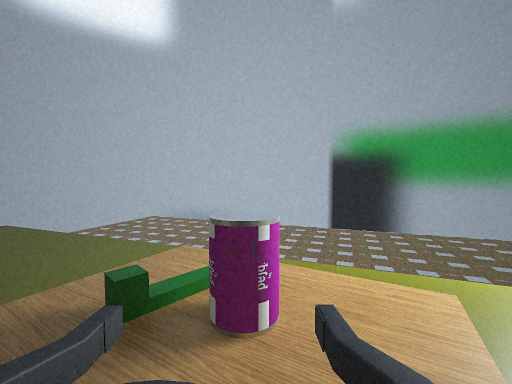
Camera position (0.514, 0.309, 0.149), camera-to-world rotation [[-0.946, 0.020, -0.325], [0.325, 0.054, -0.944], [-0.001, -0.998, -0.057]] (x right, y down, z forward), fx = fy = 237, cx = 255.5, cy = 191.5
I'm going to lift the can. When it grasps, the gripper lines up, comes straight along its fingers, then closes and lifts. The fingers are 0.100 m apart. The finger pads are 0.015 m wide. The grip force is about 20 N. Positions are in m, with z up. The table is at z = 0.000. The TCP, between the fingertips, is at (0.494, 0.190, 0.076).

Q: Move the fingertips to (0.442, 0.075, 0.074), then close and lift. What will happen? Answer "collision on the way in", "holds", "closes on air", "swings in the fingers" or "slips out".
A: holds

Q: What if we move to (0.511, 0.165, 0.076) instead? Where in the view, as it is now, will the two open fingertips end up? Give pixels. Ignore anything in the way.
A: (97, 301) and (265, 300)

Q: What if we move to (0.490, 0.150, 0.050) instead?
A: (141, 321) and (286, 320)

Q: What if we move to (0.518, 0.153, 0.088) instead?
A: (90, 275) and (249, 275)

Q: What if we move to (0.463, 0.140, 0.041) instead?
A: (181, 318) and (312, 318)
